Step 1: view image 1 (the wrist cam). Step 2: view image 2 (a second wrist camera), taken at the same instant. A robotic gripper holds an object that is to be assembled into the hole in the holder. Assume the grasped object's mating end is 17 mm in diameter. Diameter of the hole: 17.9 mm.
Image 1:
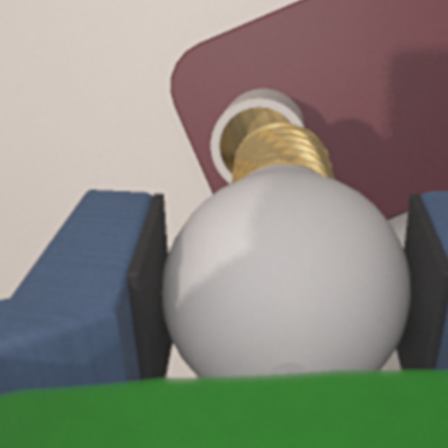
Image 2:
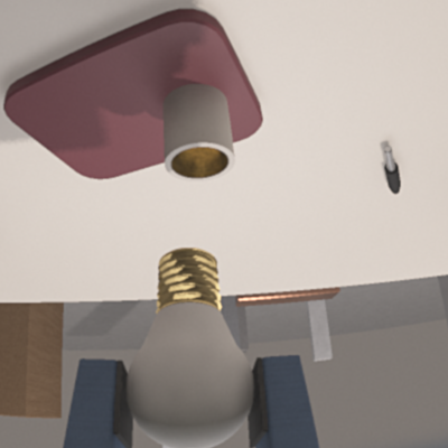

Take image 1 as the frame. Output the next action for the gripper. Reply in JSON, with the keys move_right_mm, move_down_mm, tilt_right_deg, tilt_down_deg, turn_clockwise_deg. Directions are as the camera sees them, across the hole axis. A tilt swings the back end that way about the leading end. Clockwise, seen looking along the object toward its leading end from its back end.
{"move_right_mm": -5.3, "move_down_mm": 2.6, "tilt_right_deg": -2, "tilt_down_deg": -14, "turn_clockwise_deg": 0}
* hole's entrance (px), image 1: [259, 146]
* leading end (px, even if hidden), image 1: [281, 164]
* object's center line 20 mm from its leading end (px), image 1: [283, 225]
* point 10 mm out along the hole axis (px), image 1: [257, 155]
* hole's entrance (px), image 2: [199, 163]
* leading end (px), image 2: [187, 263]
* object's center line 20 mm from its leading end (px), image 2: [189, 328]
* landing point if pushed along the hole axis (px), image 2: [182, 169]
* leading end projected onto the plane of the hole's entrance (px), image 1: [283, 135]

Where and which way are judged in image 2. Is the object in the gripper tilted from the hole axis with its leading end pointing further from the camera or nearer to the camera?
further

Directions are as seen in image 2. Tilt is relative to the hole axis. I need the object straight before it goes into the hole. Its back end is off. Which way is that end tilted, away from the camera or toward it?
Toward the camera.
